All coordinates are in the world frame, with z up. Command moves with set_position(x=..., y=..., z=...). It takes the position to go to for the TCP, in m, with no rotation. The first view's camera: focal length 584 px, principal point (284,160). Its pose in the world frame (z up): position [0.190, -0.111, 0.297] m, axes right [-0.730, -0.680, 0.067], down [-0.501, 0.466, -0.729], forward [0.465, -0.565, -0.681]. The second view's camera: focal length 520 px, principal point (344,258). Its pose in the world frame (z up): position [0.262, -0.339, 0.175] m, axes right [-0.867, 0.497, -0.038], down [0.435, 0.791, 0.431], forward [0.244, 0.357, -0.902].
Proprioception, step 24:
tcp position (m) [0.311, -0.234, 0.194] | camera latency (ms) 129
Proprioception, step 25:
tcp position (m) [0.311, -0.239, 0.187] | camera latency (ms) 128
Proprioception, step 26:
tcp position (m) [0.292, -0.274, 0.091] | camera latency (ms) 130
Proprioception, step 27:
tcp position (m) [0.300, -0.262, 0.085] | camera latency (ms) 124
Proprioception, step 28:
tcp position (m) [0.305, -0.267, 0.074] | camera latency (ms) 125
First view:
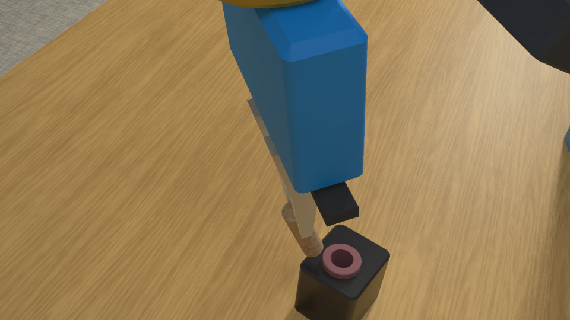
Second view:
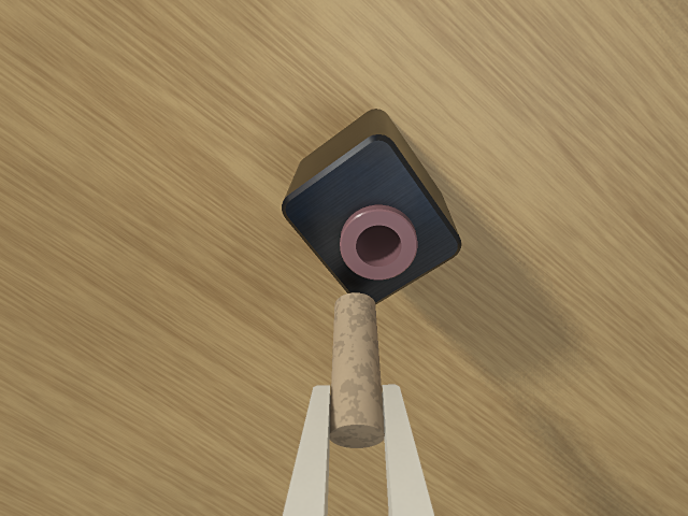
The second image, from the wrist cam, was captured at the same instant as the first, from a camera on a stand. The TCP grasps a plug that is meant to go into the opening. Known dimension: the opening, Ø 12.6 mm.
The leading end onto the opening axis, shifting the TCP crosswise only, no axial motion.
set_position(x=0.292, y=-0.277, z=0.074)
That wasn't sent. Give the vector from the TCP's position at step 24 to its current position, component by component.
[-0.006, -0.033, -0.120]
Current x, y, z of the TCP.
[0.305, -0.267, 0.074]
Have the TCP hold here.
set_position(x=0.305, y=-0.267, z=0.074)
